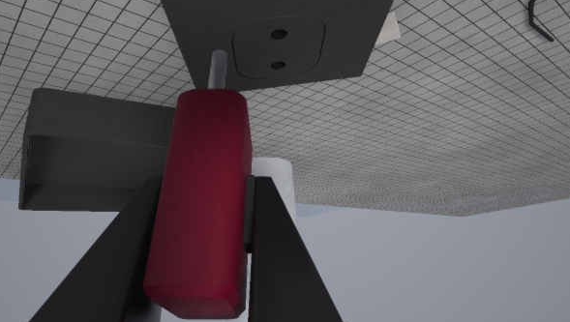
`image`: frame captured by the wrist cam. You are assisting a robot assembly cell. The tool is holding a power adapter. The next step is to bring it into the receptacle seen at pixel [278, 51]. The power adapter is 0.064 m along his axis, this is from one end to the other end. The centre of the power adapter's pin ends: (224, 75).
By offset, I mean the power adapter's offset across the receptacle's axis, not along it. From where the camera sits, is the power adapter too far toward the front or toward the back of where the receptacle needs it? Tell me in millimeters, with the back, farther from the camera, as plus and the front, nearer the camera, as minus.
-6.3 mm
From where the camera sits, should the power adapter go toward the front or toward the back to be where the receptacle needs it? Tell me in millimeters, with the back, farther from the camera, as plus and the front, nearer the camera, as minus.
+6.3 mm
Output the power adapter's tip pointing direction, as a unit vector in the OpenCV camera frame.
[-0.01, -0.81, 0.58]
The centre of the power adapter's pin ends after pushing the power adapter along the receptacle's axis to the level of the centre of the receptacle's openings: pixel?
(221, 47)
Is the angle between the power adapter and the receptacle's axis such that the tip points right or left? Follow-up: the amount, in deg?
Right, 8.0 deg
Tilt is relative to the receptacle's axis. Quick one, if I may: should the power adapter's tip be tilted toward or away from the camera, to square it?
Toward
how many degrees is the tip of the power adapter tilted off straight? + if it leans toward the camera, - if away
-11.2°
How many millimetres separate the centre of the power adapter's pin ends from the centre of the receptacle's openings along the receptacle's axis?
9.9 mm
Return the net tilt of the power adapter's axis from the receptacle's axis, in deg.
13.7 deg
